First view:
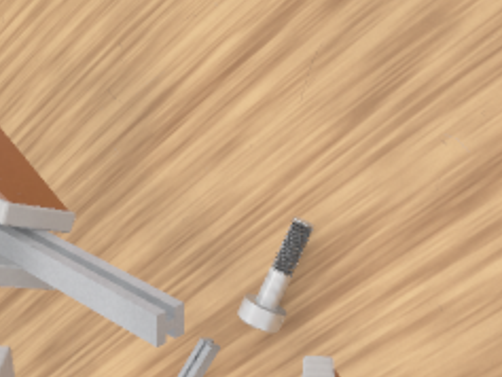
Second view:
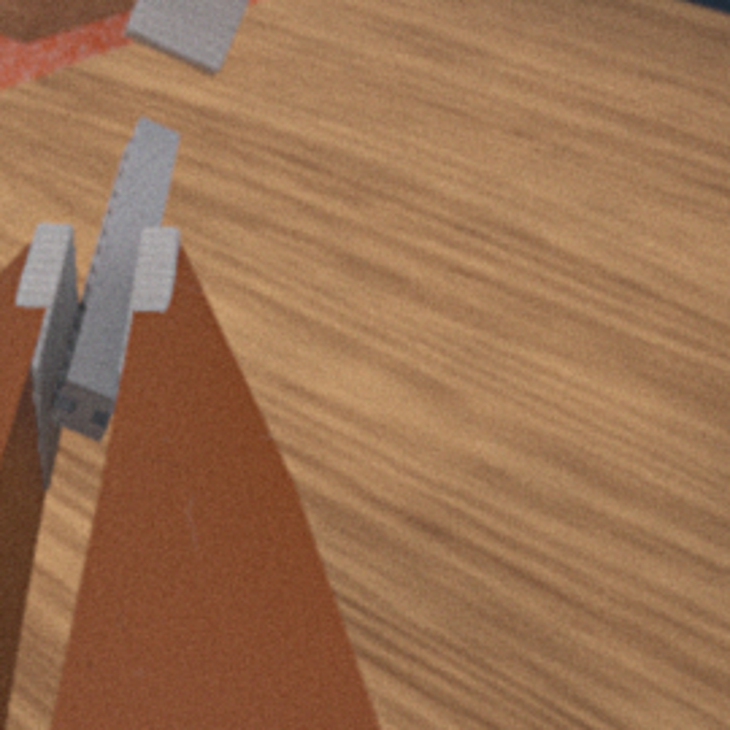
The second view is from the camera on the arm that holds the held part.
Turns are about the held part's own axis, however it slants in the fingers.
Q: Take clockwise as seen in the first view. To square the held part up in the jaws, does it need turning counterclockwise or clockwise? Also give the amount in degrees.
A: clockwise, 25°
